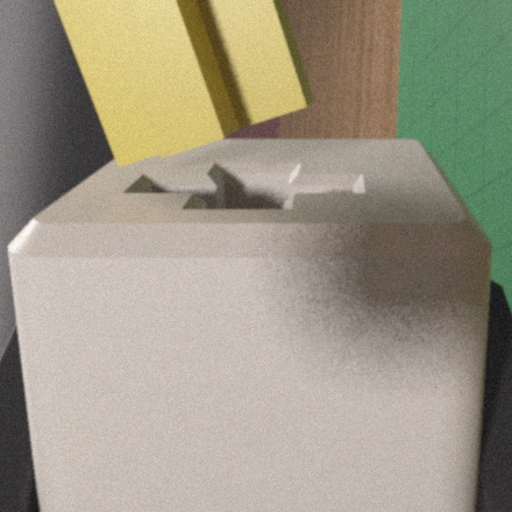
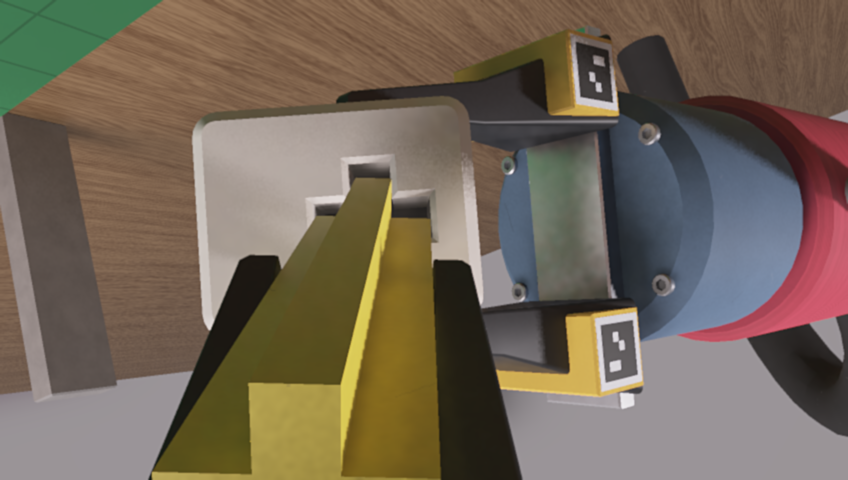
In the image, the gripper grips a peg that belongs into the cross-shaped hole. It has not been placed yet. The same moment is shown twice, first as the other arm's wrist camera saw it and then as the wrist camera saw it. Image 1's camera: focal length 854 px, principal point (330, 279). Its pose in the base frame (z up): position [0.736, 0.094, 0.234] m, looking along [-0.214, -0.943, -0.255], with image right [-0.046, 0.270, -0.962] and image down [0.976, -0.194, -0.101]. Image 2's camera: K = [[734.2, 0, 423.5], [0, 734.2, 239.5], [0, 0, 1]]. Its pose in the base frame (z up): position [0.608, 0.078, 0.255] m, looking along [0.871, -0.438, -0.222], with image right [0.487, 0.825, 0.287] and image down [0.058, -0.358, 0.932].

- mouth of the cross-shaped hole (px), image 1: (248, 182)
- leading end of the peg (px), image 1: (217, 133)
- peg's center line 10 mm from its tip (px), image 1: (179, 26)
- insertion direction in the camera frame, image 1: [0.00, 0.95, 0.31]
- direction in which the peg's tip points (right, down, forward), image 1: [0.31, 0.92, 0.25]
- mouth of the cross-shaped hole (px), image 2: (372, 220)
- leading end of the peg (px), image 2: (373, 234)
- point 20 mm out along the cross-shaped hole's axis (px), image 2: (365, 208)
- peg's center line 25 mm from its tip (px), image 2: (360, 282)
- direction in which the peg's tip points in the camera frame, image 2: [0.00, -0.25, 0.97]
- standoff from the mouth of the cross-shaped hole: 5 mm
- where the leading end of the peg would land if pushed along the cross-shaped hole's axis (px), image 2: (374, 236)
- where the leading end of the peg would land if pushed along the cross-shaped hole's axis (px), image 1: (219, 183)

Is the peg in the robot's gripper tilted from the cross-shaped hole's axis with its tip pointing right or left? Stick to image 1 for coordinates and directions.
right

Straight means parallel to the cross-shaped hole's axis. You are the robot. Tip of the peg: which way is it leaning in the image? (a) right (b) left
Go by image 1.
a

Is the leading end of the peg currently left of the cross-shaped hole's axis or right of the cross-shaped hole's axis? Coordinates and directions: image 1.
left

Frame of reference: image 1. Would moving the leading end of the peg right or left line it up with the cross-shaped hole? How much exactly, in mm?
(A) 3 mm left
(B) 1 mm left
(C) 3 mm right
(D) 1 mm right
C

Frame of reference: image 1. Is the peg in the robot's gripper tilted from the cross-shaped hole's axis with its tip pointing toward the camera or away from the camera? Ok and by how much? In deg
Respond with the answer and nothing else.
toward, 4.7 degrees

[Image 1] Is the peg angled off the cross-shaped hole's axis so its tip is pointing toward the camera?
yes

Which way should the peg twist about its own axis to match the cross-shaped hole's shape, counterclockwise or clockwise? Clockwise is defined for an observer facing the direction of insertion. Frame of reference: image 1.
counterclockwise

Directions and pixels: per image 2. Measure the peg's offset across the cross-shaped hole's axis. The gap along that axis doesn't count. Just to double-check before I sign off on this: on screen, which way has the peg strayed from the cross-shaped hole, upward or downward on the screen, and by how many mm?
Downward, 3 mm

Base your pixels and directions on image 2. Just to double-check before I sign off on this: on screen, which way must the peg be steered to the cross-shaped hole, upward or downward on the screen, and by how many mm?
Upward, 3 mm
